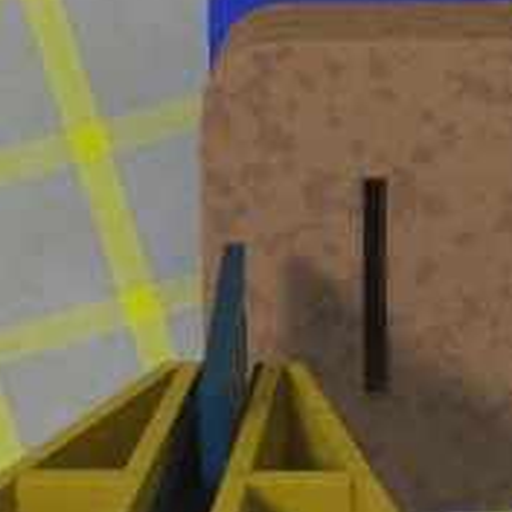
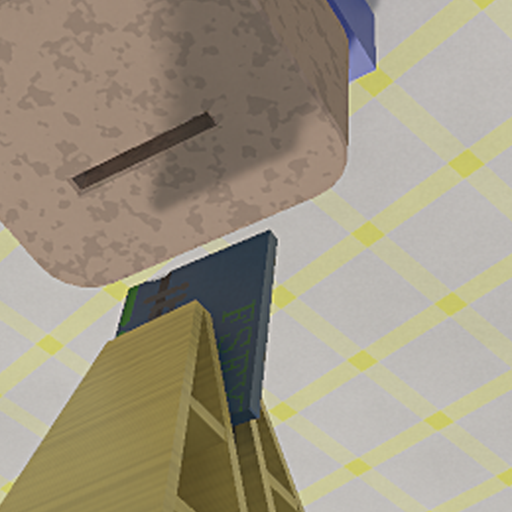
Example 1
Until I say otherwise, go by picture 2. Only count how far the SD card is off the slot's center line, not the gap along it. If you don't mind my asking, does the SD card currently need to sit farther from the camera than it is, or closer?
closer
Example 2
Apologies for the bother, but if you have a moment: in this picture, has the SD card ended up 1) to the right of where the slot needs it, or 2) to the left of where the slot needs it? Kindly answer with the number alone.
1
